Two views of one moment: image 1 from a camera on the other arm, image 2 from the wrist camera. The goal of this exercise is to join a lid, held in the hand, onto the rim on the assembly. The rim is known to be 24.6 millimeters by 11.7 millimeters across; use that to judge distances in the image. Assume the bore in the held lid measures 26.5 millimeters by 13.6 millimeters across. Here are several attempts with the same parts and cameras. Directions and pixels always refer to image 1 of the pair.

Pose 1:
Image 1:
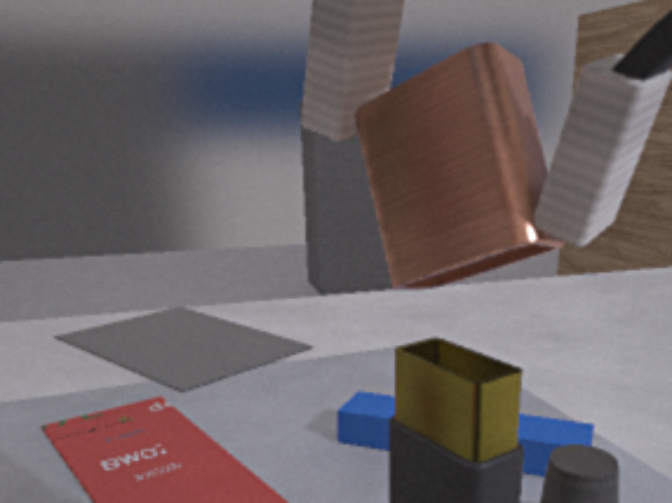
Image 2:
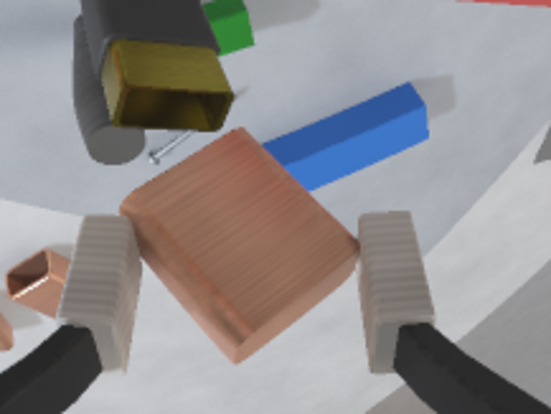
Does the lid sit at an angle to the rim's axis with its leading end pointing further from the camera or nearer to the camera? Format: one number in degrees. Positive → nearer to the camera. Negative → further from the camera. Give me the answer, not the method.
21

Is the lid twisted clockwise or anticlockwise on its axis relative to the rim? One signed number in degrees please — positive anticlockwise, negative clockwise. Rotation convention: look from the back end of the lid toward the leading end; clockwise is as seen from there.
20

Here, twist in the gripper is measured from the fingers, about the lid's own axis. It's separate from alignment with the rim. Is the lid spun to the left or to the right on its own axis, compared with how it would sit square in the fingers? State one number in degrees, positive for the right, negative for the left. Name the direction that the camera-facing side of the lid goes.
-9

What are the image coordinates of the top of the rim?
(455, 358)

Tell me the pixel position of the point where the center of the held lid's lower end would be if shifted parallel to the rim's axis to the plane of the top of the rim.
(473, 356)

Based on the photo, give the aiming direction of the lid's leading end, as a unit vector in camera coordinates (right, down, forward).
[0.22, 0.97, -0.04]

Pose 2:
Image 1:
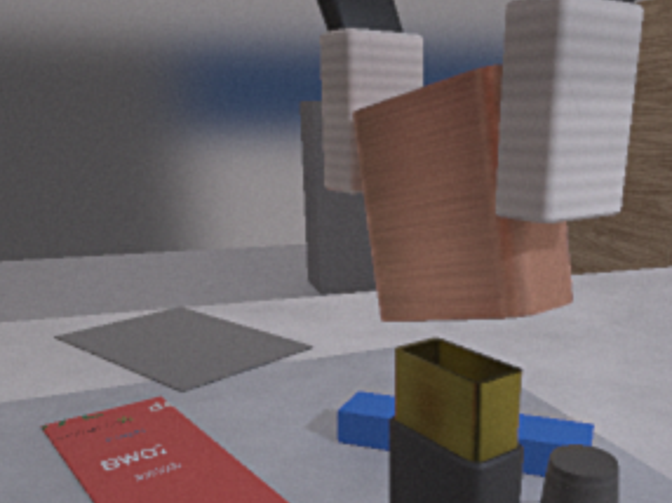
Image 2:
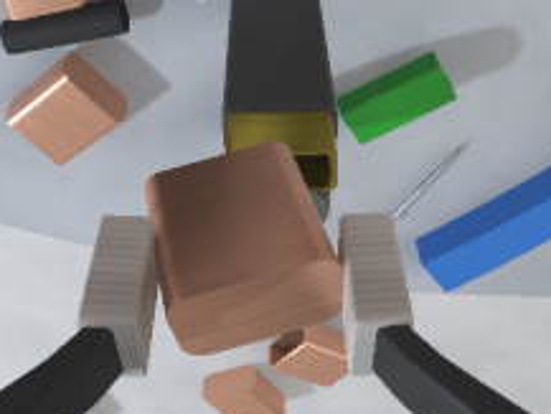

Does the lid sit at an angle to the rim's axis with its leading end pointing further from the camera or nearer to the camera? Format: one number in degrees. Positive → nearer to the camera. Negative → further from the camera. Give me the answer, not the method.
10

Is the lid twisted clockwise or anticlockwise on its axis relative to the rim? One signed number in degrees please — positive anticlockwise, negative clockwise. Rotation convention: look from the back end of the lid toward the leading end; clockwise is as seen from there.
10

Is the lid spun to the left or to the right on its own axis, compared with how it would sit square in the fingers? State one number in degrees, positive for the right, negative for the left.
10

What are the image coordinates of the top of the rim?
(455, 358)

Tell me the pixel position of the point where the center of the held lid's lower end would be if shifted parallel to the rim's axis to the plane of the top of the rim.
(469, 387)

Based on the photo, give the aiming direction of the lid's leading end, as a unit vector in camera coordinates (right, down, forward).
[0.13, 0.98, 0.17]

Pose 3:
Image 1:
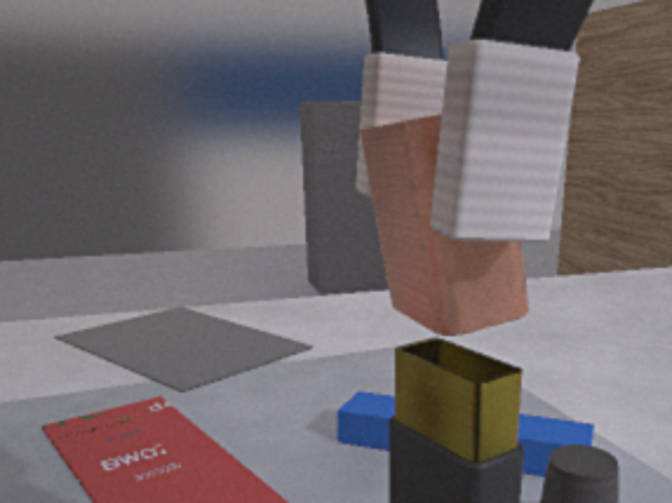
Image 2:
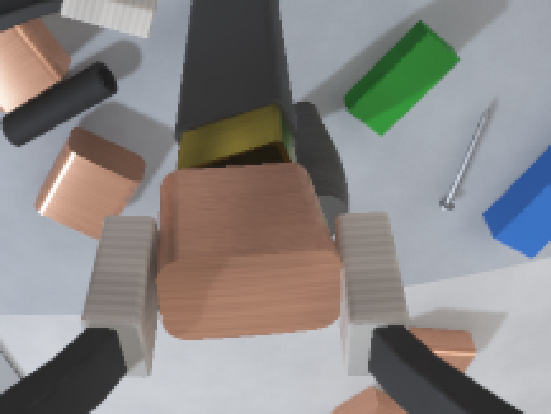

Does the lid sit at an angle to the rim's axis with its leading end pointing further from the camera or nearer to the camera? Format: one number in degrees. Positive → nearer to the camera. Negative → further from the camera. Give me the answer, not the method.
0

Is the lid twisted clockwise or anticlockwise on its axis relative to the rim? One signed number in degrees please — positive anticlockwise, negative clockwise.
-19

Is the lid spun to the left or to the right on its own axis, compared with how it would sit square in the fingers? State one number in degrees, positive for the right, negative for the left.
1

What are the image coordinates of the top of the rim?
(455, 358)

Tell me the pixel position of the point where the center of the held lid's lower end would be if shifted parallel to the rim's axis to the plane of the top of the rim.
(454, 358)

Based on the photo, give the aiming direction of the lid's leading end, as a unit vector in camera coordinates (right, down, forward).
[0.17, 0.93, 0.32]
